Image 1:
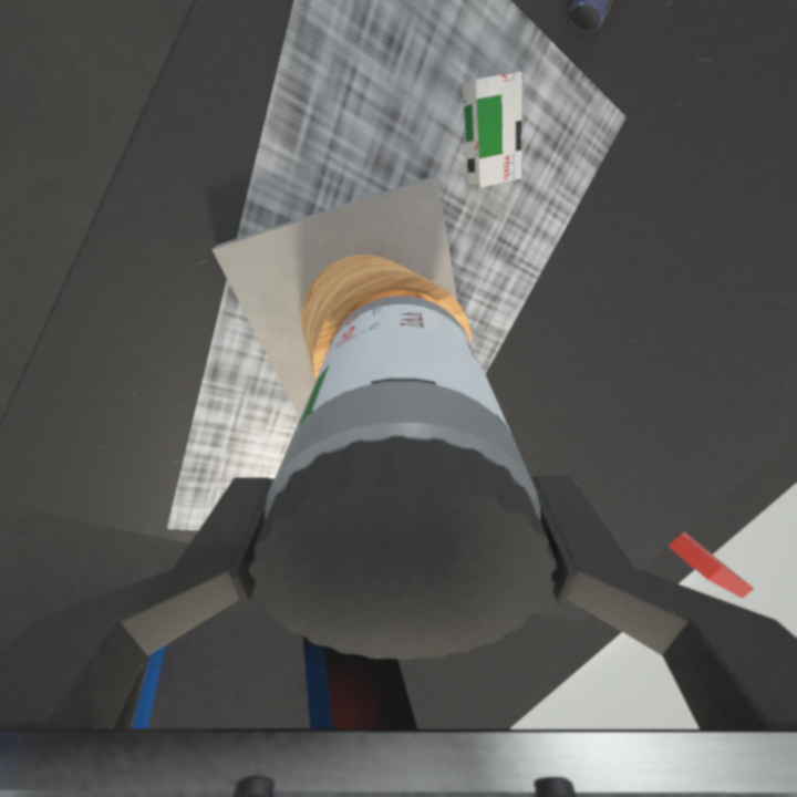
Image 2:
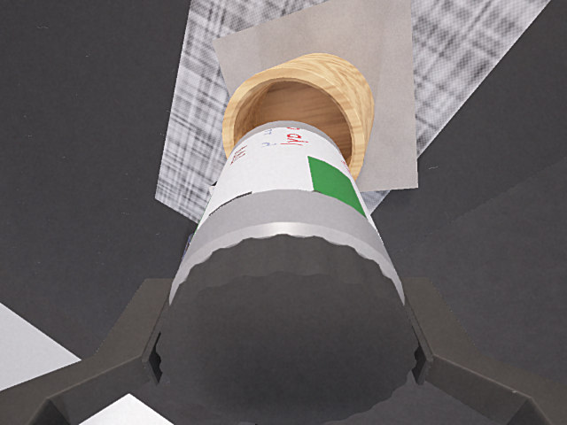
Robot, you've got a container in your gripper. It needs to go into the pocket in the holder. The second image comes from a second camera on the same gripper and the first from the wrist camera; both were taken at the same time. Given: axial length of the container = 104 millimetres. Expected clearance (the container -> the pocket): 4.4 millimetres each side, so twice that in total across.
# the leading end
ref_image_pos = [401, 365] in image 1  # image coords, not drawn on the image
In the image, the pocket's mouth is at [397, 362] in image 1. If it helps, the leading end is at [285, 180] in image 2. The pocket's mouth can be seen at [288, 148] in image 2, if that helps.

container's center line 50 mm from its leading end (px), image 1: [401, 431]
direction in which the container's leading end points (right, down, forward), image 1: [0.00, -0.52, 0.85]
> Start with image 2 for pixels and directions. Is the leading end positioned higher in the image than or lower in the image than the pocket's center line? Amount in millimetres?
lower, 8.8 mm
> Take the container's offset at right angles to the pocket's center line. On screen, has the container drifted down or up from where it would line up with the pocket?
Down
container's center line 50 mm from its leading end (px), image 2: [286, 234]
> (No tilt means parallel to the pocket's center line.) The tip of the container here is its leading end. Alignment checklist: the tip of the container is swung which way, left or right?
left
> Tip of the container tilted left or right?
Left
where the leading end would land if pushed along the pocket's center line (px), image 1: [387, 347]
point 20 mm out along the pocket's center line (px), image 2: [277, 161]
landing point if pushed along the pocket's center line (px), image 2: [297, 163]
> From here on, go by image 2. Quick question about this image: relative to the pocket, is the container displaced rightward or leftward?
It's displaced rightward.
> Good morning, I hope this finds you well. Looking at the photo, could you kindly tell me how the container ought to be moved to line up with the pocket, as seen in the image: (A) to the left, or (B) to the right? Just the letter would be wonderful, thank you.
A
